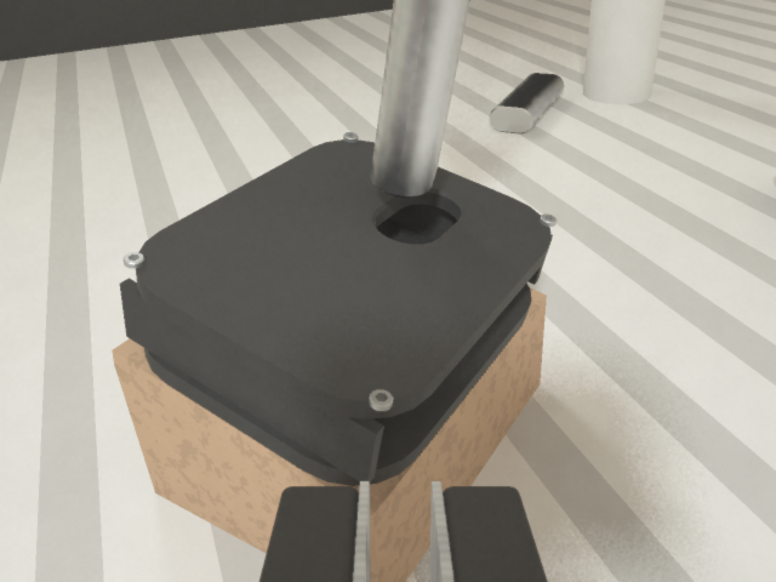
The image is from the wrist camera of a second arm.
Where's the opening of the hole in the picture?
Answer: (419, 214)
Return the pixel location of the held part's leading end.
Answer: (404, 173)
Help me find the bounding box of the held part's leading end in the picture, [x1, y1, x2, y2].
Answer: [374, 152, 432, 197]
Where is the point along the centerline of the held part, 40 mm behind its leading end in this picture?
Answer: (427, 33)
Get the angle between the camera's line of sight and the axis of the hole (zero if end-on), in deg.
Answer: 58 degrees
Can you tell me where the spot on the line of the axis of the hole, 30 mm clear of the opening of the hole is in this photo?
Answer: (437, 118)
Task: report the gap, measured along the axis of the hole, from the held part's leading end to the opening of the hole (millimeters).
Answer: 10.8 mm
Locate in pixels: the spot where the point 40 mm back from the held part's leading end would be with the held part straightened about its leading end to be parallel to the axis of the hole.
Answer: (427, 33)
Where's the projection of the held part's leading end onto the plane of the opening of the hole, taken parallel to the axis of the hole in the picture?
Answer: (399, 205)
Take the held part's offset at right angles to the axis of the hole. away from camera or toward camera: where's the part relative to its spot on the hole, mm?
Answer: away from camera, 2.6 mm
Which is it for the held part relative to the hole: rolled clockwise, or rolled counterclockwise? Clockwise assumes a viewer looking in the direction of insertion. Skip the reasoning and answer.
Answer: counterclockwise
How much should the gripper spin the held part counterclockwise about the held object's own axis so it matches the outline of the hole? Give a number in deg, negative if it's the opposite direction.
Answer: -21
